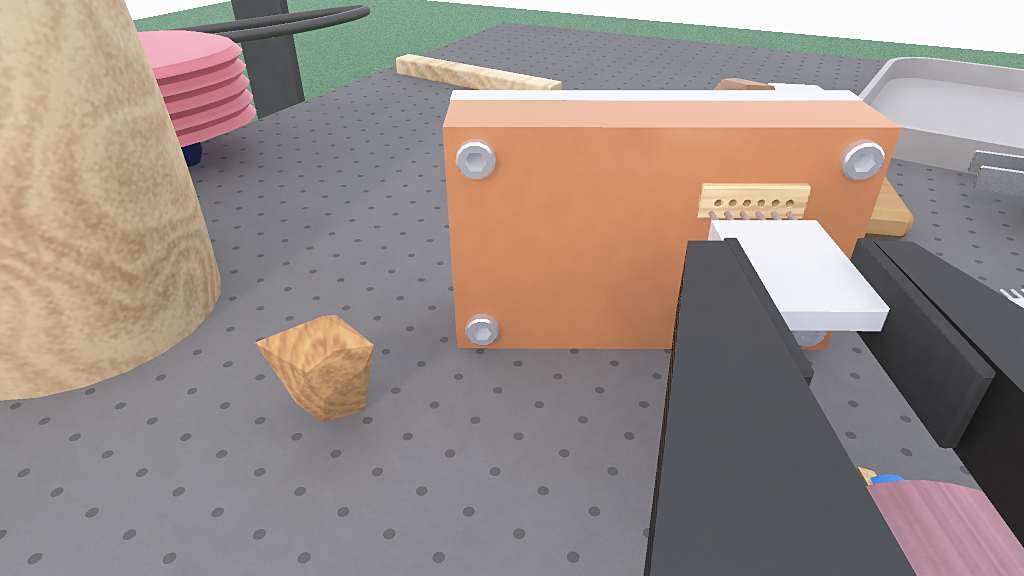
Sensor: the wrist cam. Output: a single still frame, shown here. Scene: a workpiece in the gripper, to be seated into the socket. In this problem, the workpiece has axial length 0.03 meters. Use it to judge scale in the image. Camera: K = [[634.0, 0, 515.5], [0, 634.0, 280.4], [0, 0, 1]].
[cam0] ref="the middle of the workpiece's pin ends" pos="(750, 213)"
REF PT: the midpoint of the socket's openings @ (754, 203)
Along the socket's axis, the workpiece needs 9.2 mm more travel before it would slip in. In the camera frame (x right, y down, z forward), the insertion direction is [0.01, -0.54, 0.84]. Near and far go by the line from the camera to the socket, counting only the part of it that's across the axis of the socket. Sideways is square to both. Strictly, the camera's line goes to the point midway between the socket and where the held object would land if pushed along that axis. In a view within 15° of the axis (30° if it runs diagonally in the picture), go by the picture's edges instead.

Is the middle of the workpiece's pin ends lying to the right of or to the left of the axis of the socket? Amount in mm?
1.4 mm left
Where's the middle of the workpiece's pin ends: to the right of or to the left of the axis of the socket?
left
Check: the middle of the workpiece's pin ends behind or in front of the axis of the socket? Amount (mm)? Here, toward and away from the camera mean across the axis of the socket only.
4.6 mm in front
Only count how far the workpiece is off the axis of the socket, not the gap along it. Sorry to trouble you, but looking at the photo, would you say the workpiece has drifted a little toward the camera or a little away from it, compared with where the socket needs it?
toward
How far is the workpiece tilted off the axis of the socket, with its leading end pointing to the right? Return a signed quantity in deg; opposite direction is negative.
0
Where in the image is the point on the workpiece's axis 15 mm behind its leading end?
(781, 260)
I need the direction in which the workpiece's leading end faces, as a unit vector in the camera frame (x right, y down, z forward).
[0.01, -0.54, 0.84]
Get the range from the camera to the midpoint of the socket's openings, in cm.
12.2 cm
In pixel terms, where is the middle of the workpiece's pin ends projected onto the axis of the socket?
(771, 228)
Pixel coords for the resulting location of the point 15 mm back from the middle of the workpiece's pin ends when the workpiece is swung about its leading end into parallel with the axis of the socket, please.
(781, 260)
